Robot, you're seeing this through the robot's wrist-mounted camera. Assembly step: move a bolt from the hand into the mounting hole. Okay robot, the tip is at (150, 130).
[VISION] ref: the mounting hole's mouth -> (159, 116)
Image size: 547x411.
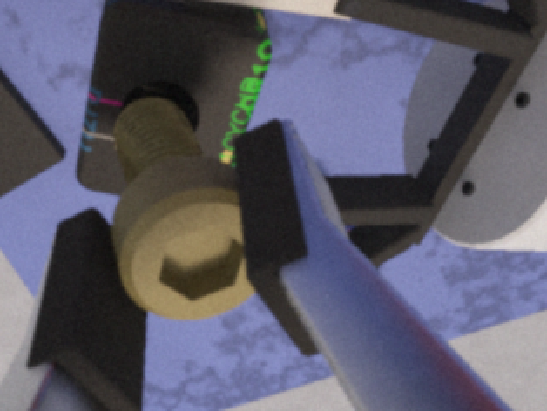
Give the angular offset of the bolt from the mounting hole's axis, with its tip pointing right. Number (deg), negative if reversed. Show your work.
Tip at (150, 130)
50 mm back along its center line: (190, 233)
If it were straight, that would be at (141, 259)
The difference has a component of 46.9 px right
At about 4.89 px/mm, that's 46.9 / 4.89 = 9.6 mm
Its back end leans asin(9.6 / 50) = 11° that way, so its tip points left
Answer: -11
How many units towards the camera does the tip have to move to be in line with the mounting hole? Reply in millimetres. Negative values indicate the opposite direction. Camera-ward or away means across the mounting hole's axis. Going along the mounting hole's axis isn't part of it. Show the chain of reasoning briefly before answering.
Tip at (150, 130), mounting hole at (159, 116)
Gap along the axis ≈ 4.8 mm
Pushed straight in, it lands at (151, 121)
Its miss has a component of 4.9 px away from the camera
Scale that way ≈ 3.24 px/mm
Offset = 4.9 / 3.24 = 1.5 mm
Answer: 1.5
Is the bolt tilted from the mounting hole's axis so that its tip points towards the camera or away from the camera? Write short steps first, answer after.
Tip at (150, 130)
50 mm back along its center line: (190, 233)
If it were straight, that would be at (141, 259)
The difference has a component of 24.6 px towards the camera
At about 3.67 px/mm, that's 24.6 / 3.67 = 6.7 mm
Its back end leans asin(6.7 / 50) = 8° that way, so its tip points away from the camera
Answer: away
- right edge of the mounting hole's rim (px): (199, 119)
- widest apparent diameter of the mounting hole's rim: 80 px
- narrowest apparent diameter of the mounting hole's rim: 69 px
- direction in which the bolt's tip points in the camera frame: [-0.20, -0.52, 0.83]
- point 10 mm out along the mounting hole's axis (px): (158, 137)
